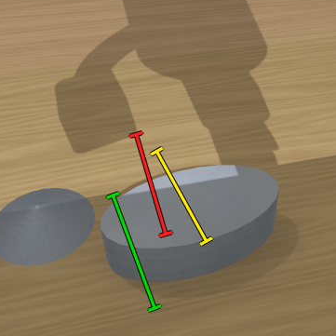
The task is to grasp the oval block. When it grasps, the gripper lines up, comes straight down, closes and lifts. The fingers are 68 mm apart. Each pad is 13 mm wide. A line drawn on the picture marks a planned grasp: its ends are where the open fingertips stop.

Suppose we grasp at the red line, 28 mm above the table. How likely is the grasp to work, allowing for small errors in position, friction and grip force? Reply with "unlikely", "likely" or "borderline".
unlikely
